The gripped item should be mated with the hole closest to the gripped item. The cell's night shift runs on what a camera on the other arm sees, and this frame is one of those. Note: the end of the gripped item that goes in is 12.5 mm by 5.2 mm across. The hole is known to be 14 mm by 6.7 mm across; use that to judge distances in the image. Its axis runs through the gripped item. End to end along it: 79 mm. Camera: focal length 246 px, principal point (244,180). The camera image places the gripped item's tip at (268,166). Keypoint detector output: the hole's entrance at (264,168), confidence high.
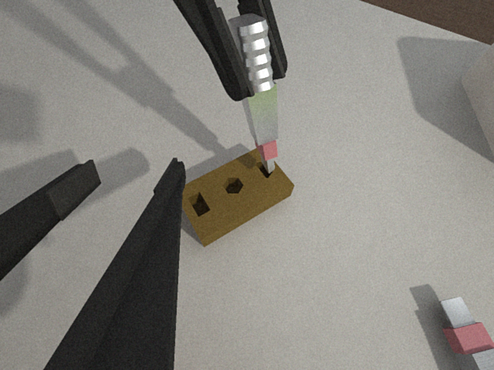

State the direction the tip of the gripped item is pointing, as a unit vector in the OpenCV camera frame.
[0.19, 0.71, 0.68]
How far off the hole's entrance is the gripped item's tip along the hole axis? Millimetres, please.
9.4 mm
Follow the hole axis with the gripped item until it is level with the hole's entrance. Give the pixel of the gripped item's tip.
(267,174)
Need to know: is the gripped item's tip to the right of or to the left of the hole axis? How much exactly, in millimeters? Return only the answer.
2.4 mm right
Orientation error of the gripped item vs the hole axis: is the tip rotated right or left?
right
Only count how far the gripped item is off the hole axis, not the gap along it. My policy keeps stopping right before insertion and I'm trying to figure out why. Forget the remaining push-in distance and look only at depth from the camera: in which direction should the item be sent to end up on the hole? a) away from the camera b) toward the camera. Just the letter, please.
a
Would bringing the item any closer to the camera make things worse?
Yes
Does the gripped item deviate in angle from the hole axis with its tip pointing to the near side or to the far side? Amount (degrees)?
15 deg to the near side
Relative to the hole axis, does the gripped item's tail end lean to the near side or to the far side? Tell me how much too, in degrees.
15 deg to the far side
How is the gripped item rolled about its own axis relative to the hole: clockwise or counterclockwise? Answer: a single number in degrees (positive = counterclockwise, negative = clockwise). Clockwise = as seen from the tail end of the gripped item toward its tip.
-13
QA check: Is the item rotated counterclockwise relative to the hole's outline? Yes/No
No
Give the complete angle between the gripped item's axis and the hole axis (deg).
20
